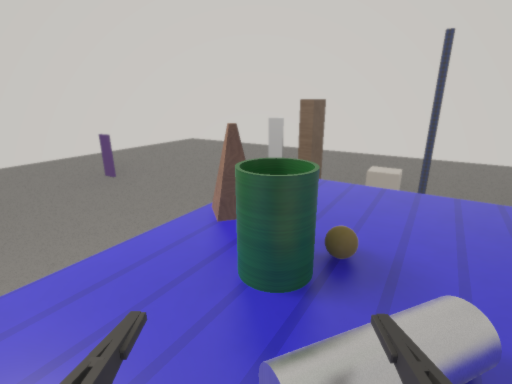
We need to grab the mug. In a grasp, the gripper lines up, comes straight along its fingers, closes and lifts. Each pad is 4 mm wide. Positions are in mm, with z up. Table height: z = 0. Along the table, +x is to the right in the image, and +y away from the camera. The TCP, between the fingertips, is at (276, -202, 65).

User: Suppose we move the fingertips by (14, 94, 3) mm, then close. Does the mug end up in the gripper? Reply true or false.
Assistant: false

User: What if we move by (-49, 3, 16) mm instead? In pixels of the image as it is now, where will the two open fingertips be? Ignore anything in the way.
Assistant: (24, 279) and (249, 280)

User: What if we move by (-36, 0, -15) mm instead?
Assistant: (67, 343) and (281, 346)
